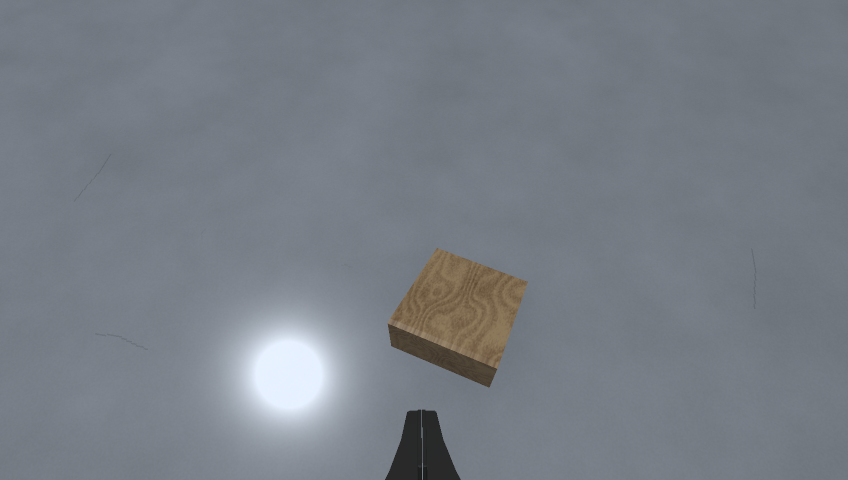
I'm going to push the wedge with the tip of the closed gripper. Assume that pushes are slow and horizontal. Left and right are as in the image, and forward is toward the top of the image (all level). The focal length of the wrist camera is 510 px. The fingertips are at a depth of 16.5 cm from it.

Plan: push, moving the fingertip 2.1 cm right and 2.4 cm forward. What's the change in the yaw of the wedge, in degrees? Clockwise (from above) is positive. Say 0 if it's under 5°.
-19

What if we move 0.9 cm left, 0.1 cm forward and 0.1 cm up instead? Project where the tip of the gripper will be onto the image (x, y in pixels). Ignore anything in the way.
[394, 411]

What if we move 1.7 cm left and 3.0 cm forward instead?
[374, 327]

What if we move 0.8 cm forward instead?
[421, 389]
